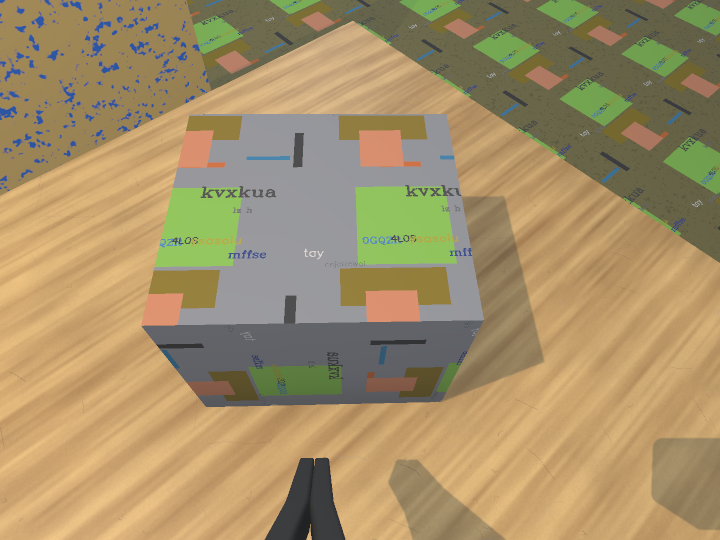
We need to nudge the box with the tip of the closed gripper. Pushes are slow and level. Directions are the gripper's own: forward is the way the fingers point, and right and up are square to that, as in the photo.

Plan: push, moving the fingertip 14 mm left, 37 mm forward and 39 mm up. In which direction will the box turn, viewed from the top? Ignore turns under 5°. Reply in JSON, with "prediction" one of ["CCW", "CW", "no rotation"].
{"prediction": "CW"}
